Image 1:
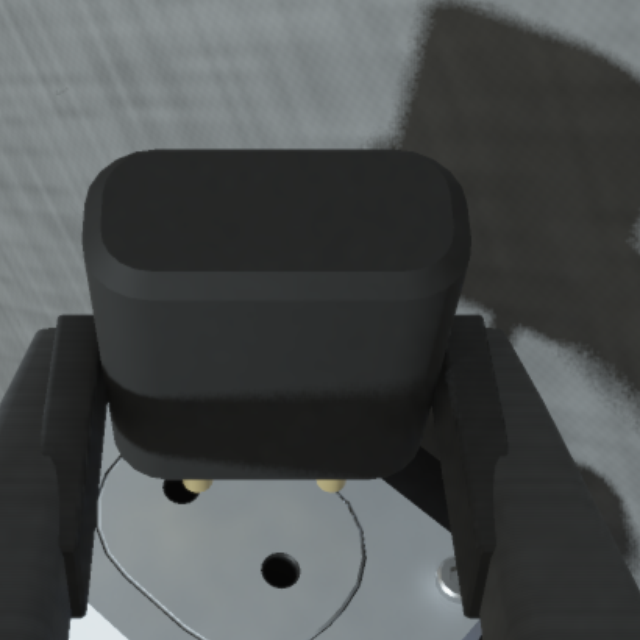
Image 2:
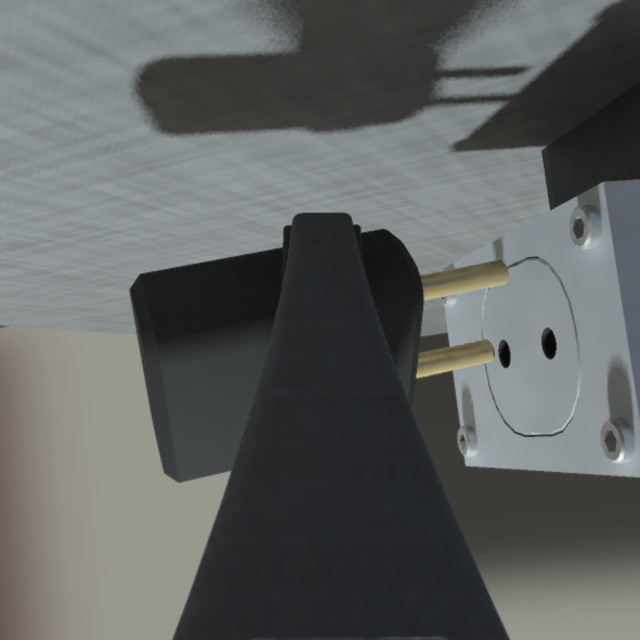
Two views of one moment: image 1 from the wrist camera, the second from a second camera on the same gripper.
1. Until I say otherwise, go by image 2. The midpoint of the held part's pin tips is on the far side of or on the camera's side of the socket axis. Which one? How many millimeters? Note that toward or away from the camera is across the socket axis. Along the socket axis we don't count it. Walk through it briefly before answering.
Image 2: leading end at [497, 312], socket at [525, 349]
Image 1: leading end at [264, 480], socket at [230, 528]
Let g be the gap along the axis, d the offset away from image 2's camera, and s the offset downward in image 2
s ≈ -7.2 mm
In image 2 it looks 4.2 mm out along the axis: 0.91 g + 0.42 d + 0.01 s = 4.2
In image 1 it looks 3.7 mm across the axis (right is positive): -0.79 d - 0.62 s = 3.7
Solving: g = 4.2 mm, d = 1.0 mm
So: far side, 1.0 mm
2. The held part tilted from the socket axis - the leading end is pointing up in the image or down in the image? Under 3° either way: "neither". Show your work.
Leading end at [497, 312]
50 mm back along its center line: [230, 368]
If it were straight, that would be at [225, 338]
The difference has a component of 30.1 px down in the image
At about 5.83 px/mm, that's 30.1 / 5.83 = 5.2 mm
Its tail end leans asin(5.2 / 50) = 6° that way, so its leading end points up in the image
So: up
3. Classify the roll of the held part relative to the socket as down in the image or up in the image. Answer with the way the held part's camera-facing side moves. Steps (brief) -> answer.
Across its leading end, its midline runs from [492, 304] to [502, 319]
Matched to the socket, that would run from [494, 301] to [500, 323]
So it's rolled about 42° up in the image
So: up
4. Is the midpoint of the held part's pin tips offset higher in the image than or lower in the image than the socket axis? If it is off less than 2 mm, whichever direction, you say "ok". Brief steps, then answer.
Leading end at [497, 312], socket at [525, 349]
Gap along the axis ≈ 4.3 mm
Pushed straight in, it lands at [519, 310]
Its miss has a component of 39.5 px up in the image
Scale that way ≈ 5.49 px/mm
Offset = 39.5 / 5.49 = 7.2 mm
So: higher
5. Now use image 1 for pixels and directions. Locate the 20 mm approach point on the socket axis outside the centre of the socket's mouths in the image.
[241, 457]
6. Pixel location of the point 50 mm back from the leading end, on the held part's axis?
[273, 287]
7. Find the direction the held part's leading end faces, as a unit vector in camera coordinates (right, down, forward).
[0.00, 0.53, 0.85]
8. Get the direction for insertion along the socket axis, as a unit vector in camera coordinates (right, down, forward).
[-0.08, 0.58, 0.81]
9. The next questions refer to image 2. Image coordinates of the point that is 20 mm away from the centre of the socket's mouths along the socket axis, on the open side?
[421, 360]
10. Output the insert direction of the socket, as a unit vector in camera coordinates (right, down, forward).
[0.98, -0.09, 0.20]
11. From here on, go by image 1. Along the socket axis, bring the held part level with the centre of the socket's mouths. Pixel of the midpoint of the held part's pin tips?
[261, 494]
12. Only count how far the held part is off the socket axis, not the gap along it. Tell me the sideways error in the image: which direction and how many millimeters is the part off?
Right, 3.6 mm
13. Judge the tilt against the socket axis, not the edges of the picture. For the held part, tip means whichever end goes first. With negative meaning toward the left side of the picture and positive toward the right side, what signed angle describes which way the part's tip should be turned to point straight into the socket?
-4°
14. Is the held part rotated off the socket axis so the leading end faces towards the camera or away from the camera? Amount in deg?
away, 5°
